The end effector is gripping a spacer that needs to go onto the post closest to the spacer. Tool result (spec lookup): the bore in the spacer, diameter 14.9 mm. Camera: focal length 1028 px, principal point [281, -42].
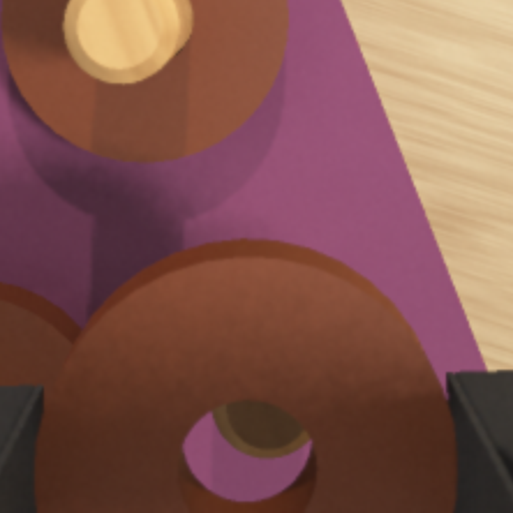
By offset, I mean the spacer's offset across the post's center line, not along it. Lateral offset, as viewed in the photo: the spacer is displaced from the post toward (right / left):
Left
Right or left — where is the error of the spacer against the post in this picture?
Left
